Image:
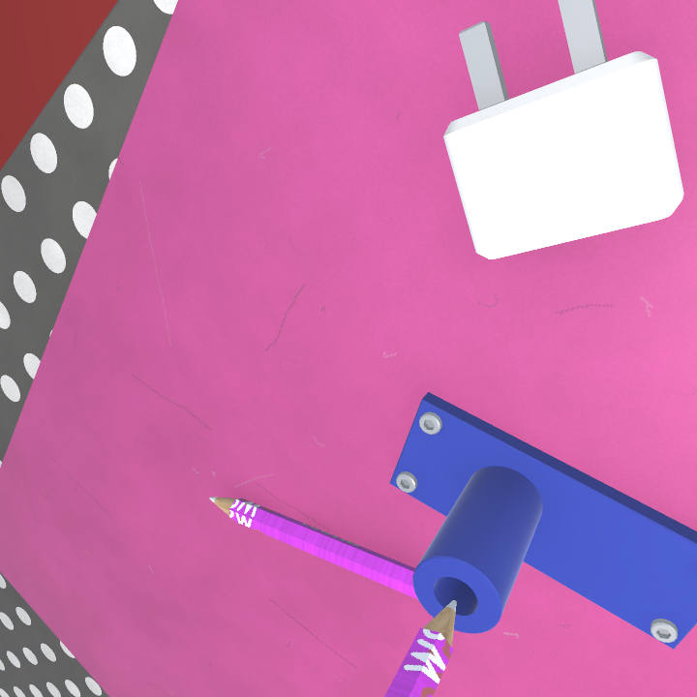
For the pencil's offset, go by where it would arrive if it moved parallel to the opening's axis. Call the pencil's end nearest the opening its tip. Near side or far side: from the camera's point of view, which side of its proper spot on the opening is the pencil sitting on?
Near side

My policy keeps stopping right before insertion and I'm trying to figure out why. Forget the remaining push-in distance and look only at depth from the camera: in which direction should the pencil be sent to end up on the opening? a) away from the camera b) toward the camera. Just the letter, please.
a

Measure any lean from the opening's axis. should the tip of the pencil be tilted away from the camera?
yes
